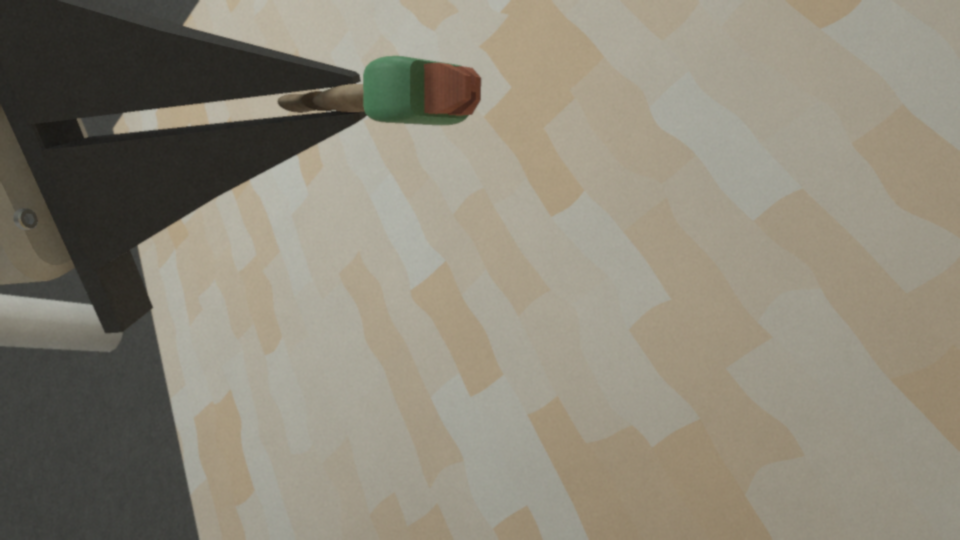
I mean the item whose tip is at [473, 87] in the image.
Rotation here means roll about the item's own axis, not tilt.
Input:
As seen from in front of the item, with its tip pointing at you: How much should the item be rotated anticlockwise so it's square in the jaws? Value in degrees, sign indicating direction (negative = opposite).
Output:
14.0
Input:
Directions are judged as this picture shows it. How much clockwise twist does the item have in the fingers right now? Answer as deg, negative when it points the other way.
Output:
14.0
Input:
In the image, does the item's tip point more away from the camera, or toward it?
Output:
Toward
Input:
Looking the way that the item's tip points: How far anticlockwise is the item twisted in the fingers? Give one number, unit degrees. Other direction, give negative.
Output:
14.0
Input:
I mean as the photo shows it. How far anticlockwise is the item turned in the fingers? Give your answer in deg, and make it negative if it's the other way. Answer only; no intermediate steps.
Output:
-14.0
